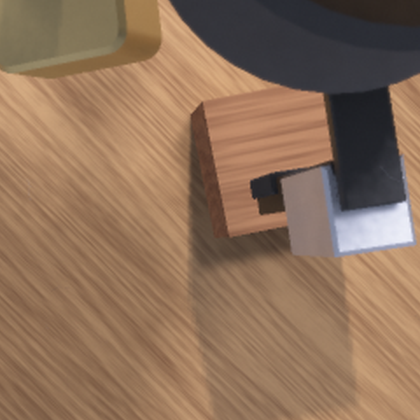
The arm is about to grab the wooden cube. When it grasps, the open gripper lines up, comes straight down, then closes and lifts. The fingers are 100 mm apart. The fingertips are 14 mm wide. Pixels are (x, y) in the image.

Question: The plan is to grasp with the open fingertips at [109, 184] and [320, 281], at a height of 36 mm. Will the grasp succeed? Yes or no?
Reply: No
